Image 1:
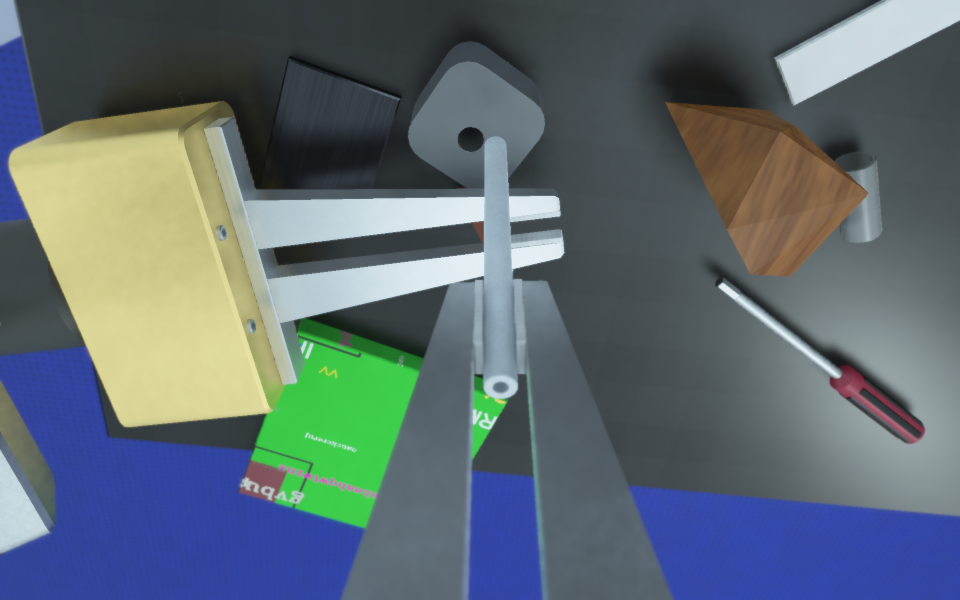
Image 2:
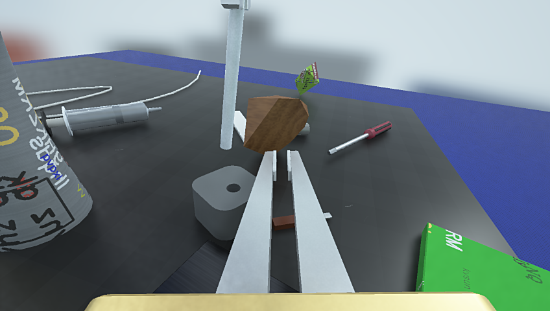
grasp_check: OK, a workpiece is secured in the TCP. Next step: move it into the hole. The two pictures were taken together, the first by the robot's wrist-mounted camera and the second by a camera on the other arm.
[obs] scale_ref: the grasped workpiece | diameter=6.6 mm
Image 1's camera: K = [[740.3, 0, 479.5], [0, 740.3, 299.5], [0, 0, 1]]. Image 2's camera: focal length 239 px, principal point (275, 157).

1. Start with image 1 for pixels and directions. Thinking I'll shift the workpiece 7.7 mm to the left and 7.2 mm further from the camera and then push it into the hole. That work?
Not yet. Swing the workpiece's back end 5 degrees nearer to the camera, pivoting on its tip. Then make that move, and slide it straight in.
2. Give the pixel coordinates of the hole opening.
(470, 139)
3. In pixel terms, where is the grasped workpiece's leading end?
(495, 146)
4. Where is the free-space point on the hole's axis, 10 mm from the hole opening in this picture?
(470, 151)
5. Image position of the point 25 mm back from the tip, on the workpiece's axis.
(496, 189)
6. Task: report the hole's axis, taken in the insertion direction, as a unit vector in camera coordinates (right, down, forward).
[0.01, -0.55, 0.83]
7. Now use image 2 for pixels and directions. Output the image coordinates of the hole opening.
(233, 187)
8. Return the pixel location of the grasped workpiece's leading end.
(225, 146)
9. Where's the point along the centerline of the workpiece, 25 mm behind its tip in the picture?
(229, 106)
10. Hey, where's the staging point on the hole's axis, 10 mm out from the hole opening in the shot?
(233, 174)
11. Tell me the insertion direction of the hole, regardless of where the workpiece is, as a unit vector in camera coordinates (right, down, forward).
[-0.09, 0.86, 0.50]
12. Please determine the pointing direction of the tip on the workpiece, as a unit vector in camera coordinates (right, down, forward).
[-0.17, 0.84, 0.51]
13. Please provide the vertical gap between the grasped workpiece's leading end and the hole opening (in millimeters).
23.3 mm
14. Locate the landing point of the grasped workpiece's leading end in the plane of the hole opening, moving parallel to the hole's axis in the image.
(226, 178)
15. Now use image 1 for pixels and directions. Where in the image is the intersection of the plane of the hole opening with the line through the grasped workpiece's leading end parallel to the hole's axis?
(494, 118)
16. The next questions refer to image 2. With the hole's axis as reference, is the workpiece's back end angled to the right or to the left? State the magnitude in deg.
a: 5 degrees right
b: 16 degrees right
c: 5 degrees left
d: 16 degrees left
a
